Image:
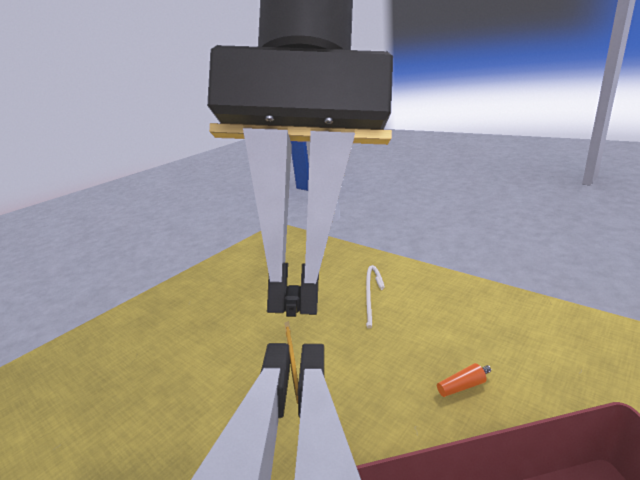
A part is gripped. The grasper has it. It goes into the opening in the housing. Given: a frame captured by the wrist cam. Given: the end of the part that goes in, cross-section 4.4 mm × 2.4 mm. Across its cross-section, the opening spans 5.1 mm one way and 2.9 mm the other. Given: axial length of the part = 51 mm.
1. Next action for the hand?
Tilt the part's rear end 11 deg left and 3 deg toward the camera, pivoting on its leading end. Shift the part 1.1 mm right and 2.4 mm away from the camera. Then guide it straight in.
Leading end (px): [286, 324]
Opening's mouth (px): [291, 311]
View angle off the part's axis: 36 deg
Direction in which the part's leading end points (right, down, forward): [-0.17, -0.41, 0.90]
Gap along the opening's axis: 18.6 mm
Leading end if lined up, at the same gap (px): [288, 328]
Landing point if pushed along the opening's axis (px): [289, 307]
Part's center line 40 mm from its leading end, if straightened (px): [277, 374]
